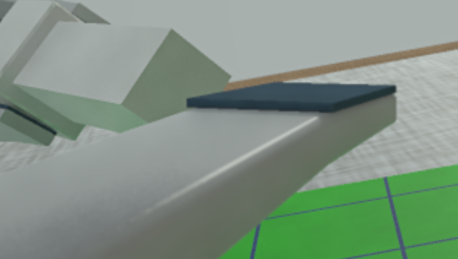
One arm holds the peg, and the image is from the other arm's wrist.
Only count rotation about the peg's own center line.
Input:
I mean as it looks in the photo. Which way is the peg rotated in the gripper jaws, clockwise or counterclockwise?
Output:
clockwise
